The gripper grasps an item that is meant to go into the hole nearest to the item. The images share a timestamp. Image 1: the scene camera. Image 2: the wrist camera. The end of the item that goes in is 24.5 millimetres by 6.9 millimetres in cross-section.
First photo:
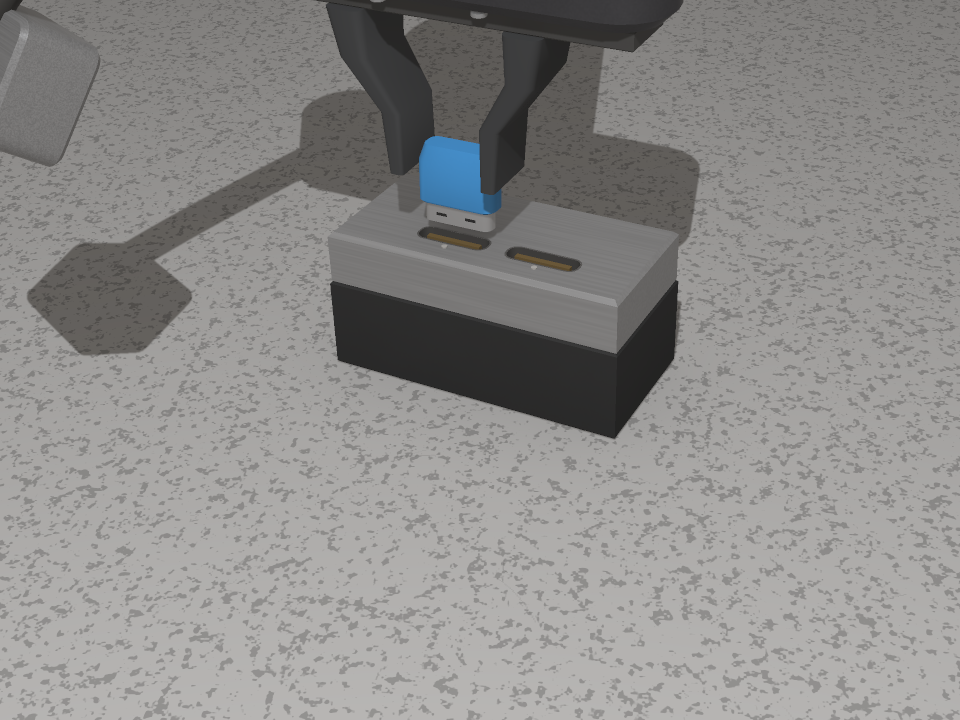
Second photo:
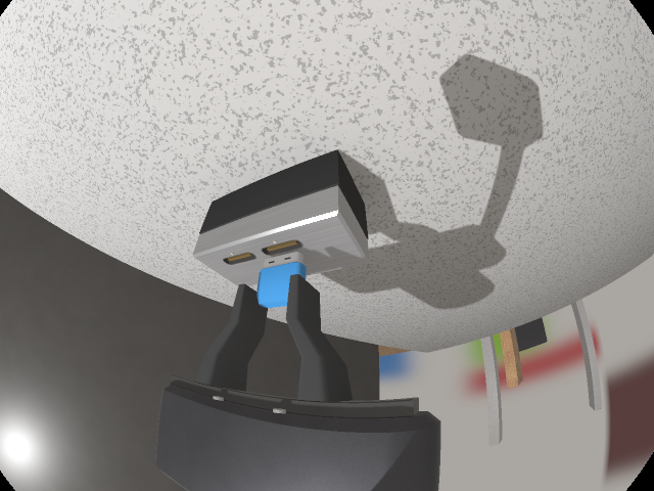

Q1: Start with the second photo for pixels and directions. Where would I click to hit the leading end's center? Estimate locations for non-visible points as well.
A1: (283, 257)

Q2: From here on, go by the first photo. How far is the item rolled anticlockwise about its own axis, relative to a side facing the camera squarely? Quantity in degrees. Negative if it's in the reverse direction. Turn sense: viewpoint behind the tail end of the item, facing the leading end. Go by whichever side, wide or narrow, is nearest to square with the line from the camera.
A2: -29

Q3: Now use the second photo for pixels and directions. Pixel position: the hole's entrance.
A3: (281, 248)

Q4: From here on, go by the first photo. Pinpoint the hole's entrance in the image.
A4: (454, 238)

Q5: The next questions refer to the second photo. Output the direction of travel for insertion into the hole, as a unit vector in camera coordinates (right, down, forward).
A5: [0.04, -0.82, 0.57]

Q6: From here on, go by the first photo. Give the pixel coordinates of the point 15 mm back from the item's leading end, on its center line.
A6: (460, 180)

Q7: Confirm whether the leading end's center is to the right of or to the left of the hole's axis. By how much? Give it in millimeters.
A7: 2.5 mm right

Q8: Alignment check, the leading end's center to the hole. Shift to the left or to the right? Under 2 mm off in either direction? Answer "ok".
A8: left

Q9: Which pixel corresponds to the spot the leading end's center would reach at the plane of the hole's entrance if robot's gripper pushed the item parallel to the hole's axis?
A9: (461, 233)

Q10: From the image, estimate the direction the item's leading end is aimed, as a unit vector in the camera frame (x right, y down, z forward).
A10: [0.01, 0.85, 0.52]

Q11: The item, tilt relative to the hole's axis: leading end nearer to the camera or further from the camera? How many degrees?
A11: 2 degrees nearer

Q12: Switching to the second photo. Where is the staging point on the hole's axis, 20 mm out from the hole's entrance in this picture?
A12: (276, 280)

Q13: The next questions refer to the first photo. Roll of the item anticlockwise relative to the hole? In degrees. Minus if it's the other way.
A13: 0

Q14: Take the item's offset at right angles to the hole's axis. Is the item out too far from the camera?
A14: Yes

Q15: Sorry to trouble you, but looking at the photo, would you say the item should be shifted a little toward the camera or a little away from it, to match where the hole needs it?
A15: toward

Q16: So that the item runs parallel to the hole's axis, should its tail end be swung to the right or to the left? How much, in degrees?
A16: 1 degree left

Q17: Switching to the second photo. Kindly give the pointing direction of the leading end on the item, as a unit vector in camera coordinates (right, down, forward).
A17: [0.02, -0.84, 0.54]

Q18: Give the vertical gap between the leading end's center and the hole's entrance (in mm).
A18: 4.1

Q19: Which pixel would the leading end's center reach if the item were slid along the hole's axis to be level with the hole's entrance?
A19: (284, 251)

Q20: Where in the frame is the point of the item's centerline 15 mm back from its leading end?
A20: (280, 282)

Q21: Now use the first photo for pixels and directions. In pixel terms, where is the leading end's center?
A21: (461, 222)

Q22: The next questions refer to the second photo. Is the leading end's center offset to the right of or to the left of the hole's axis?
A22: right

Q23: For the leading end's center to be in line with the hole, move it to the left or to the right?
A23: left
